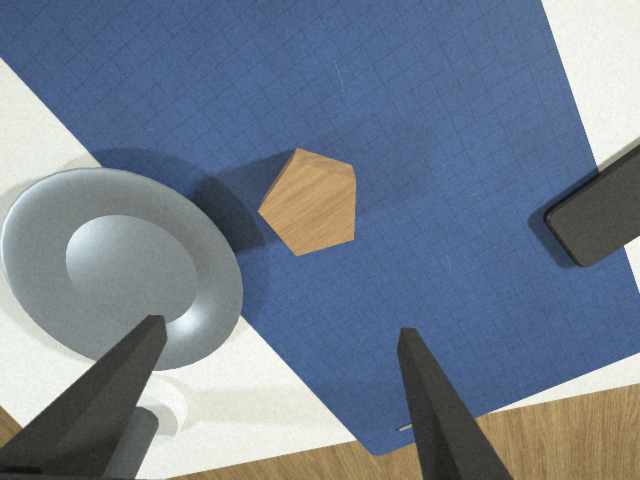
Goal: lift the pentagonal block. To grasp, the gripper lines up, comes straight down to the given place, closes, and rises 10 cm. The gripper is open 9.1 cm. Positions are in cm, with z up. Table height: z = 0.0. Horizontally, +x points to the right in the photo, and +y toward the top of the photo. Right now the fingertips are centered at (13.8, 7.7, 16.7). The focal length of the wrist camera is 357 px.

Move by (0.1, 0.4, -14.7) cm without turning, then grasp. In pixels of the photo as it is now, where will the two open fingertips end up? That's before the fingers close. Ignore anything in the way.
(243, 195) and (363, 202)

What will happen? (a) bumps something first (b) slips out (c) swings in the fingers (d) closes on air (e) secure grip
e
